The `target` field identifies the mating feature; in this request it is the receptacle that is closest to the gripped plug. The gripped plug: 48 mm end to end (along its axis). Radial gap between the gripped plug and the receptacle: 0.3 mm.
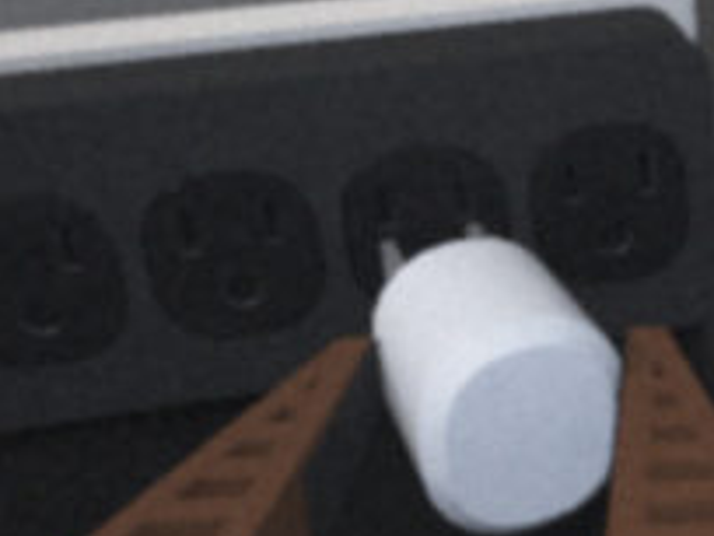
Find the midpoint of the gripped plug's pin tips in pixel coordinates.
(435, 282)
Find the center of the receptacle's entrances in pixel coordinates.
(427, 230)
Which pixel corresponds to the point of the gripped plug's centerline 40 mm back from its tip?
(513, 406)
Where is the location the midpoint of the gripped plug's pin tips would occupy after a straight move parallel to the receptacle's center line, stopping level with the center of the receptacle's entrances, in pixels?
(434, 233)
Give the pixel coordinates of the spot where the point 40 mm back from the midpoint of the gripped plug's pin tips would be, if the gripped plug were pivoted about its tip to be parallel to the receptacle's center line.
(435, 422)
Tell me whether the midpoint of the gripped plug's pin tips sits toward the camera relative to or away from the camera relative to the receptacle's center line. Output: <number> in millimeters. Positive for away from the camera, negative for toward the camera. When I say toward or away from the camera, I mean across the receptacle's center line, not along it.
+0.6
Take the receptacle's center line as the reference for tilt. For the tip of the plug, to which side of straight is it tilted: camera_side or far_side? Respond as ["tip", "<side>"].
["tip", "far_side"]
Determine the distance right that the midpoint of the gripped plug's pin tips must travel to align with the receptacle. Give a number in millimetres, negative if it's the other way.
-1.1
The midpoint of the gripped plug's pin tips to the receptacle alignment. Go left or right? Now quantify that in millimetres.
Left, 1.1 mm
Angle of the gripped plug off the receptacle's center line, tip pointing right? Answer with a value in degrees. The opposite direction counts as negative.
-13
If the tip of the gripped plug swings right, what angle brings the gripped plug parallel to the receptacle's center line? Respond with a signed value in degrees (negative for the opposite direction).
+13
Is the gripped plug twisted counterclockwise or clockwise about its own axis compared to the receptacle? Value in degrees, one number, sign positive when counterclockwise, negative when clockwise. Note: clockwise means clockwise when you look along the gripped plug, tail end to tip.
-1
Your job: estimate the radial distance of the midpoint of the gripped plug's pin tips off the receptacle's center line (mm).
1.3 mm
